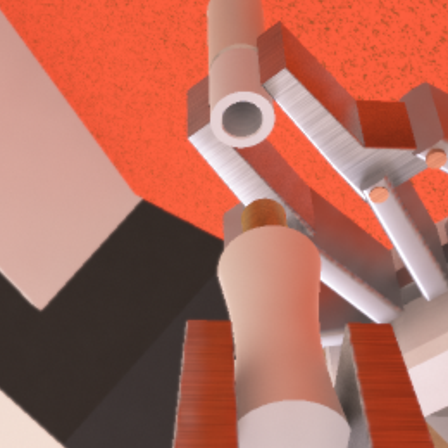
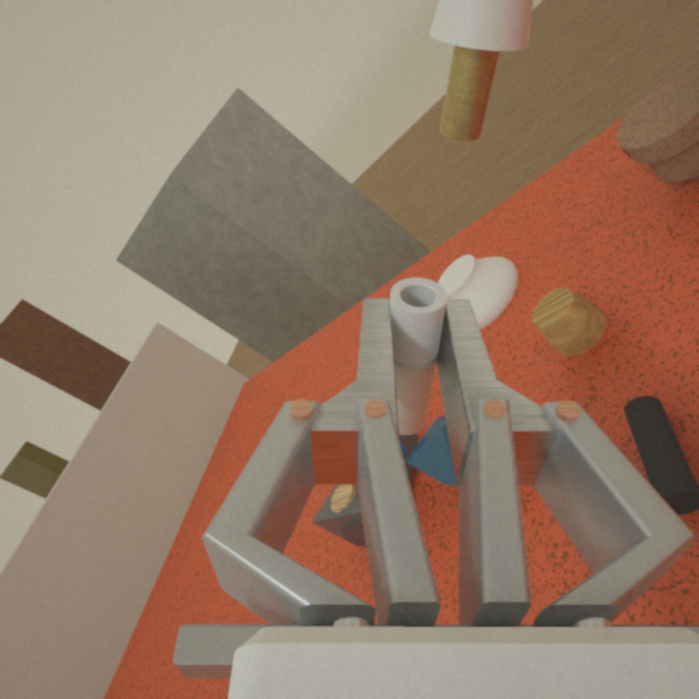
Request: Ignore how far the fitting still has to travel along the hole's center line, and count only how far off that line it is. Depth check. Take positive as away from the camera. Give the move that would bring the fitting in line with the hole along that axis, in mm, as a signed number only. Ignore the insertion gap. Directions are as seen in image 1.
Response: +4.7
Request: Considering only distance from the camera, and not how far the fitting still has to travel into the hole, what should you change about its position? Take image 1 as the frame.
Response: Move it farther from the camera
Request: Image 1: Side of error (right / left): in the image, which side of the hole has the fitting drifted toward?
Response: Right
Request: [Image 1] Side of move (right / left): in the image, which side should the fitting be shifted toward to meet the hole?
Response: Left
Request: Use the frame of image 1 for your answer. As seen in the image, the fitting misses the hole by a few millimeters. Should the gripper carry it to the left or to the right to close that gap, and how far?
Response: To the left, 2.7 mm
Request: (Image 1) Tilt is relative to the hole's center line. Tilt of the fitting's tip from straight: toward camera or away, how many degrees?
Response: Away, 6°
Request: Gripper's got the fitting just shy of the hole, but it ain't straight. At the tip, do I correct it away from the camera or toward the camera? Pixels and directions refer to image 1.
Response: Toward
